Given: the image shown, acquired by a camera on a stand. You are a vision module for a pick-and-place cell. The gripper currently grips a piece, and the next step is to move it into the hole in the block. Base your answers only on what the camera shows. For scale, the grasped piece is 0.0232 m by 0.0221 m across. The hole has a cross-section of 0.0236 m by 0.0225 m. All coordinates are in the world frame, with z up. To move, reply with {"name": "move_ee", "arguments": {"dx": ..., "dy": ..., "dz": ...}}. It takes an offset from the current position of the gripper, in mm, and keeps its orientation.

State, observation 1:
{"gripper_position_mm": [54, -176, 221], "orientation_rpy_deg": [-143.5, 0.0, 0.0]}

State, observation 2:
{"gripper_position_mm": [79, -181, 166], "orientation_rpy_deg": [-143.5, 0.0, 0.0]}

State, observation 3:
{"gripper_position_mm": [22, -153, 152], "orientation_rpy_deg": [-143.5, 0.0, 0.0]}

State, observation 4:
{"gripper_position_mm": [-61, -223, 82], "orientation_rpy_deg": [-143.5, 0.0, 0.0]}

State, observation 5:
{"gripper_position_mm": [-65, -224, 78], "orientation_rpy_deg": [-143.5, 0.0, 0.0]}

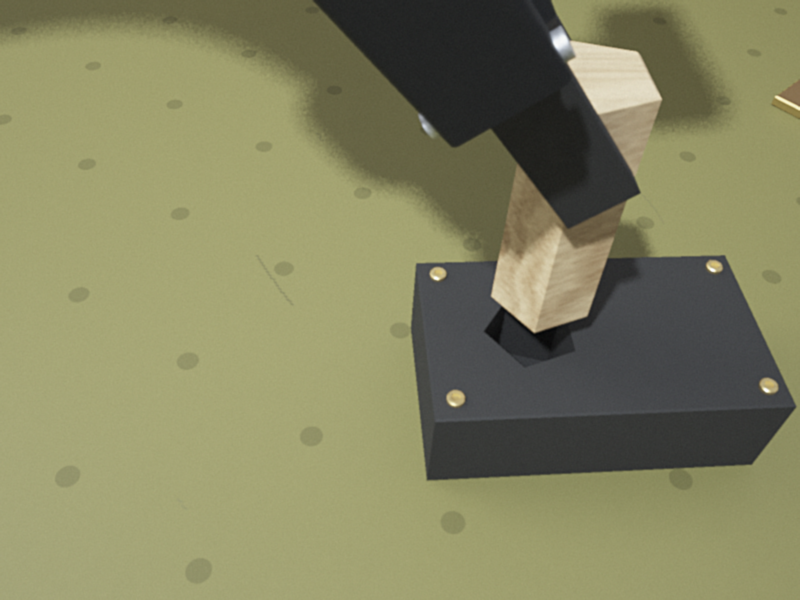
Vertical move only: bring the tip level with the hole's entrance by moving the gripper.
{"name": "move_ee", "arguments": {"dx": 0, "dy": 0, "dz": -13}}
